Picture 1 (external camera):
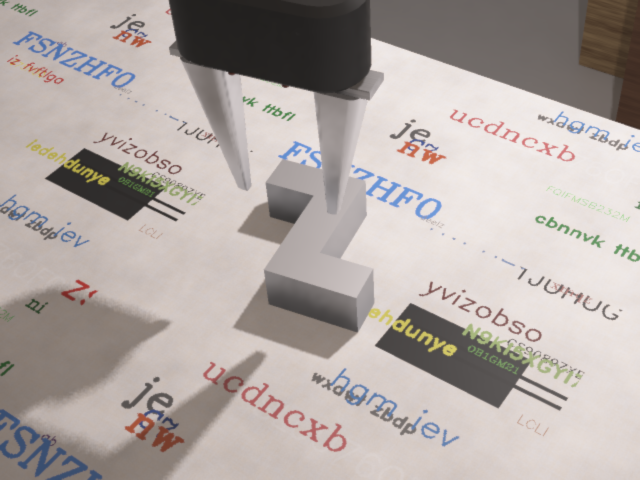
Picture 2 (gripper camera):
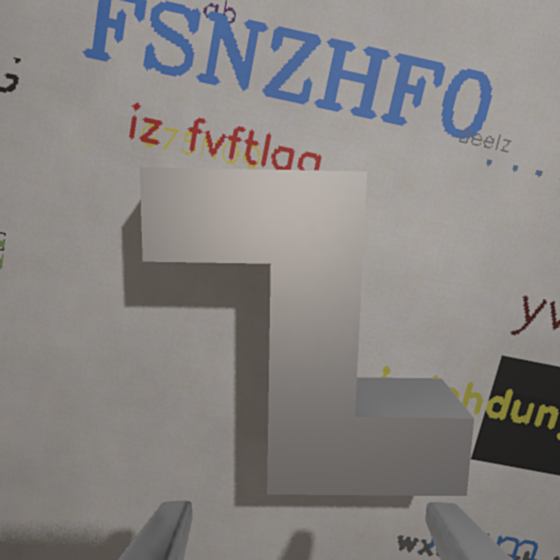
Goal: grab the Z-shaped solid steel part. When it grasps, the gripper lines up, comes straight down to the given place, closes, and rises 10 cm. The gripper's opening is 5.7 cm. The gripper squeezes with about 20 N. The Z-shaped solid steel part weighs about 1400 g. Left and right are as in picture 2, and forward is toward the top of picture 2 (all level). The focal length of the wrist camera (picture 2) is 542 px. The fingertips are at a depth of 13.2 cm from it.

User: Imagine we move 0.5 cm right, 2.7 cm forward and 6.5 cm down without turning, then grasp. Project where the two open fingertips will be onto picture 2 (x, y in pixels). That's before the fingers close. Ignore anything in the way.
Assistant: (229, 327) and (391, 328)

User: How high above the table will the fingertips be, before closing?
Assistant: 1.6 cm

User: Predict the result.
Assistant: It's held firmly, and lifts cleanly.
